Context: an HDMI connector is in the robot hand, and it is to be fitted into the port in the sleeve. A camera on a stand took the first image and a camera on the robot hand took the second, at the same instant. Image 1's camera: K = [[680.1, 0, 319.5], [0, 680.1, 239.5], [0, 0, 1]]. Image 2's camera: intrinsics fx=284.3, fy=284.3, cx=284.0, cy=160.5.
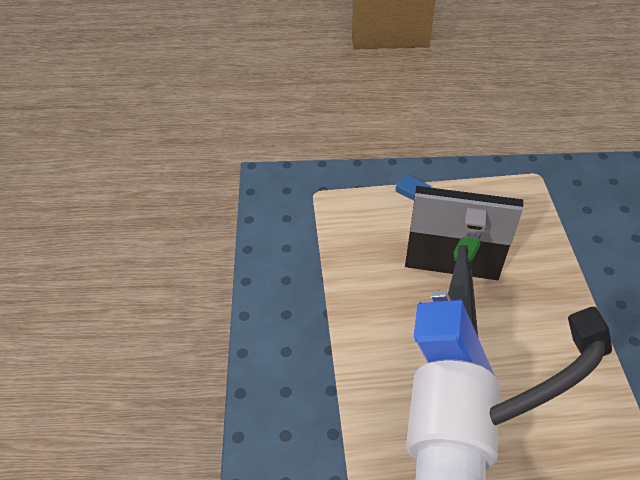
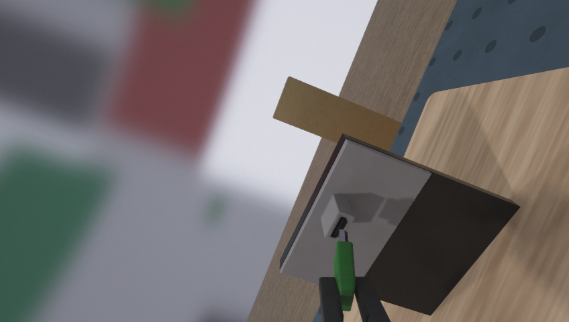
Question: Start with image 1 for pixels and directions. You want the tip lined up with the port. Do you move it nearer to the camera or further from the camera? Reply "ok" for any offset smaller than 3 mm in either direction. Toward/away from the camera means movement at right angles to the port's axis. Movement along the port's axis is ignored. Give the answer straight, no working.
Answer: ok

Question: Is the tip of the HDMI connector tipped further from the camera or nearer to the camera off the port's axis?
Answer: Further

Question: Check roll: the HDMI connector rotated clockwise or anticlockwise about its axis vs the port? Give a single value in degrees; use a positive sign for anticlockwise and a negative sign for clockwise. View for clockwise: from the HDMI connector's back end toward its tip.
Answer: 23

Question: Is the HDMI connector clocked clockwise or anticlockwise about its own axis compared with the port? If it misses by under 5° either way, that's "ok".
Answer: Anticlockwise

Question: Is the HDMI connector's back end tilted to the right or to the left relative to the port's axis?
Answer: Left
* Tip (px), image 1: x=474, y=234
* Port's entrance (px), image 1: x=474, y=227
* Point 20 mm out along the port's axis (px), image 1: x=473, y=243
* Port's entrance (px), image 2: x=339, y=227
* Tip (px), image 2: x=342, y=237
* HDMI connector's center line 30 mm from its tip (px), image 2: x=344, y=291
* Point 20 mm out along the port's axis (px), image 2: x=346, y=251
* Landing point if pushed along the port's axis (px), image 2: x=339, y=228
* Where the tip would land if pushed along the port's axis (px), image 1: x=474, y=227
